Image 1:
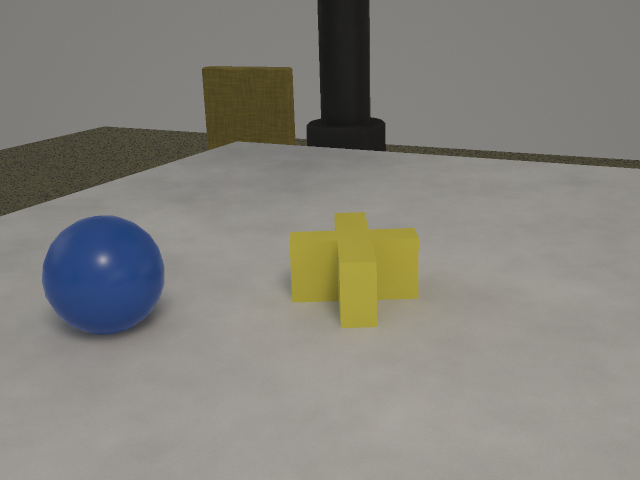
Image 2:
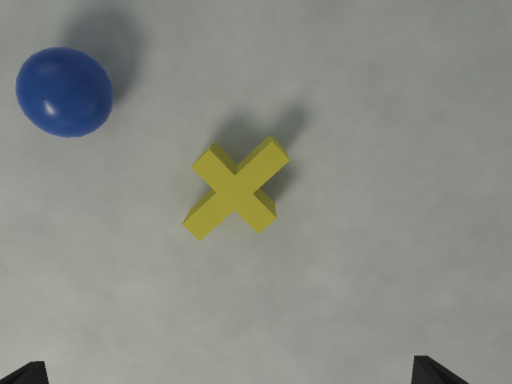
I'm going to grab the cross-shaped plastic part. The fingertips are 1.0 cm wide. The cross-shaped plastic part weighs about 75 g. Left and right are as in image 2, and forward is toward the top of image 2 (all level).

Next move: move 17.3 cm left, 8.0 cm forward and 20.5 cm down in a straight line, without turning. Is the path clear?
No
